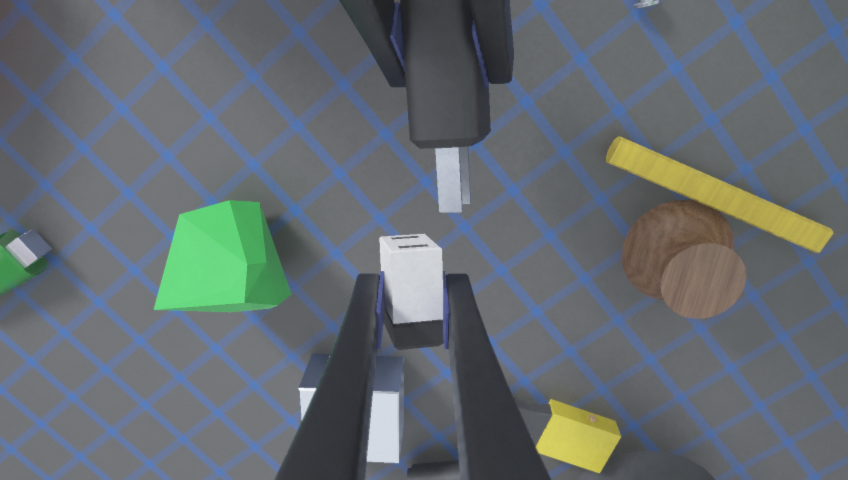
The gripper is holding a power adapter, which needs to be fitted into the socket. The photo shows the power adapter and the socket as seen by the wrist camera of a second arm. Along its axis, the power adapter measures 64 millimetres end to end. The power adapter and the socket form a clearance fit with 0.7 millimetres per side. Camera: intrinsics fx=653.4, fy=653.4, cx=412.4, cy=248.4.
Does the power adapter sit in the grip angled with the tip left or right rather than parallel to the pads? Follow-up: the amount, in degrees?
2° right
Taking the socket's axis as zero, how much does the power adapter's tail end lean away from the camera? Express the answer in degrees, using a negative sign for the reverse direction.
-2
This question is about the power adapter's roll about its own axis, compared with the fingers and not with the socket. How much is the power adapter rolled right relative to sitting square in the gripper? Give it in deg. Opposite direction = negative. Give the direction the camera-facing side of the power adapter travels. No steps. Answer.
0
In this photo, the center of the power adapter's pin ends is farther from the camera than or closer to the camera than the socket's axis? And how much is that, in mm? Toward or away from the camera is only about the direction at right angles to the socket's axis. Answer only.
12.7 mm farther
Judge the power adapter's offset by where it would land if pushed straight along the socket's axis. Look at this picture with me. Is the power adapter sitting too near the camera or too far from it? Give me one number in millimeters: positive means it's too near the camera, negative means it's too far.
-12.7 mm
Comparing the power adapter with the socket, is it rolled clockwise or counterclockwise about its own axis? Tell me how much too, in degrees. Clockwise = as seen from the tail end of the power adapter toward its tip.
26° clockwise
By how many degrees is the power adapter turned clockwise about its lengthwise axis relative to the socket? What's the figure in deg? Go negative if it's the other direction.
26
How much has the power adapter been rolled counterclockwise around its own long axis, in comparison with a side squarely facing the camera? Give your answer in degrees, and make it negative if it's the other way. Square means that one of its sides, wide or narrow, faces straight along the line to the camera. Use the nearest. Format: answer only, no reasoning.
-12
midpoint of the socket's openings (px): (409,241)
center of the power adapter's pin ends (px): (455,208)
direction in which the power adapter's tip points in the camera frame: [0.07, 0.97, 0.23]
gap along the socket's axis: 6.8 mm
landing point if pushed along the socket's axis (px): (456,231)
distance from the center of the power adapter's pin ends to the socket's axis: 18.2 mm
